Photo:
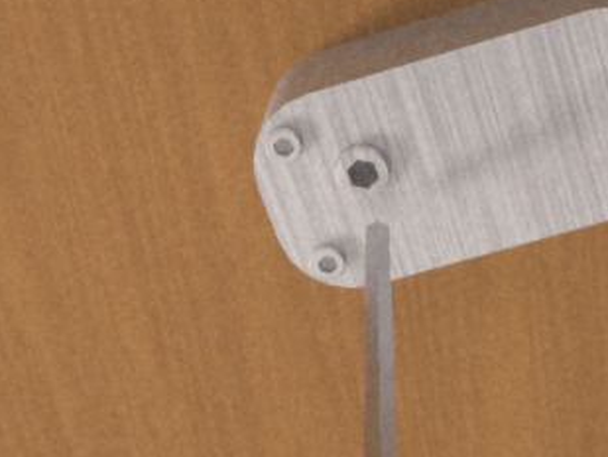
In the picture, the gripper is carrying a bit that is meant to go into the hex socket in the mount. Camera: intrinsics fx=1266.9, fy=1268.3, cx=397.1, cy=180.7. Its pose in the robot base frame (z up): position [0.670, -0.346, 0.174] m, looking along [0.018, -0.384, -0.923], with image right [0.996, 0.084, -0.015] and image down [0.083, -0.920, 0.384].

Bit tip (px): (377, 232)
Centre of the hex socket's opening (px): (363, 174)
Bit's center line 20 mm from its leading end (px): (378, 309)
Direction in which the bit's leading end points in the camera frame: [-0.02, -0.41, 0.91]
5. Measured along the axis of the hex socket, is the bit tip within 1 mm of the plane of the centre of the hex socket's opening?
No
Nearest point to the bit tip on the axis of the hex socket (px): (362, 183)
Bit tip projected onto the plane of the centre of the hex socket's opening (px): (378, 221)
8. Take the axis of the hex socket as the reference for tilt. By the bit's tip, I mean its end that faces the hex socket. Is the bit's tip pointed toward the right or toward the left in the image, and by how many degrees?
Toward the left, 2.2°
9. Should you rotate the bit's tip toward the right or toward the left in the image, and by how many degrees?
Toward the right, 2.2°
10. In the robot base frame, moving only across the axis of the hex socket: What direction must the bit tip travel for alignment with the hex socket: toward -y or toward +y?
+y
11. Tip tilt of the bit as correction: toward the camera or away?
As correction, the tip should be tilted 1.6° away from the camera.
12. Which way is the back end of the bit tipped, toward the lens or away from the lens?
Away from the lens
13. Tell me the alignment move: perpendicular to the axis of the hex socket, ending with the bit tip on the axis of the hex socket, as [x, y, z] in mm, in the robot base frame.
[-2.5, 6.6, 0.0]
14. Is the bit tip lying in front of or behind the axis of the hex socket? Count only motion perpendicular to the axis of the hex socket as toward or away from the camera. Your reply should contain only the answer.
Behind
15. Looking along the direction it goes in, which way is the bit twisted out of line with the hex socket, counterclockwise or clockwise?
It's twisted 17.7° clockwise out of line.
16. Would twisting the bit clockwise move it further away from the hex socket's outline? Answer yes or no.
Yes
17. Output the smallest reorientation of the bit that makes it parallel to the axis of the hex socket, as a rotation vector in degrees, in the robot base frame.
[-2, -2, 0]
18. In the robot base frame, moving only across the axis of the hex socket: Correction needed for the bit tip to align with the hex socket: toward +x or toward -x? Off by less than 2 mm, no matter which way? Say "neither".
-x
